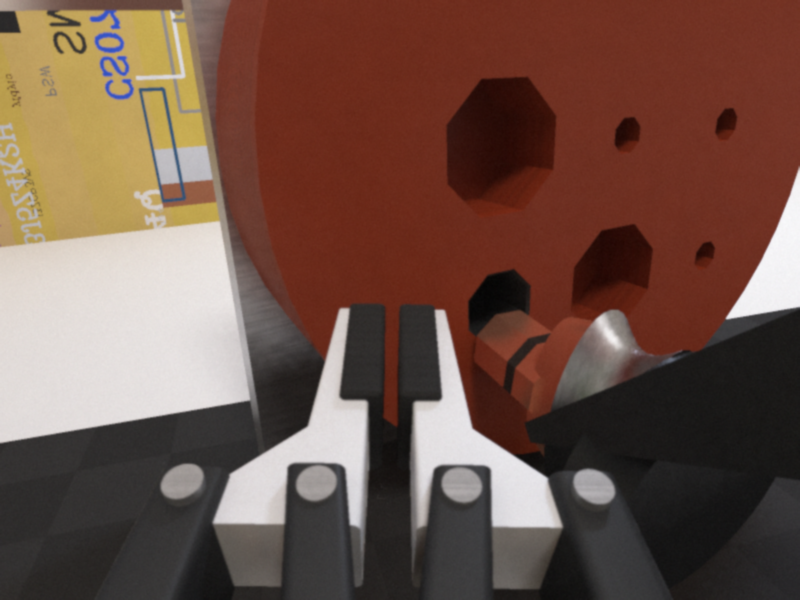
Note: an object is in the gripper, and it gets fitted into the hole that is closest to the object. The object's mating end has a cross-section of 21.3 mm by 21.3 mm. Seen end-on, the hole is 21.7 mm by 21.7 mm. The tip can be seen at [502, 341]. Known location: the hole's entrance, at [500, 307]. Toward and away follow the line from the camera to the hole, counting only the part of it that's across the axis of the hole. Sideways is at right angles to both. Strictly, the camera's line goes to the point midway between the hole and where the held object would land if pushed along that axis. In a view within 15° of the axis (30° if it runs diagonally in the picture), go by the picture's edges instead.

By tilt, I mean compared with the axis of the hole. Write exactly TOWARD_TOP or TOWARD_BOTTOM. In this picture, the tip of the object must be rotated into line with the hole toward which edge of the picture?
TOWARD_BOTTOM
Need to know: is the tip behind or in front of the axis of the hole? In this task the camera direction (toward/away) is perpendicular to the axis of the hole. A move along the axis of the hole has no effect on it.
Behind
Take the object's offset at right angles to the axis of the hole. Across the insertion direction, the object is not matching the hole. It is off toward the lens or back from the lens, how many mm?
Back from the lens, 6.6 mm.
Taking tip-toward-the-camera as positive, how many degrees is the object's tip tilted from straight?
3 degrees
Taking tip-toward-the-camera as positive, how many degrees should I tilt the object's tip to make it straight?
-3 degrees
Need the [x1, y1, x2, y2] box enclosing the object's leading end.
[474, 311, 529, 369]
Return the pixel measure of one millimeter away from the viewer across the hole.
2.4
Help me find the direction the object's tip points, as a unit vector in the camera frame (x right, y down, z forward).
[-0.44, -0.41, 0.80]
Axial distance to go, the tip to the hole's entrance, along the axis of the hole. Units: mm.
1.4 mm
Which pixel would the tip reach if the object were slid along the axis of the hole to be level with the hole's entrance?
[499, 339]
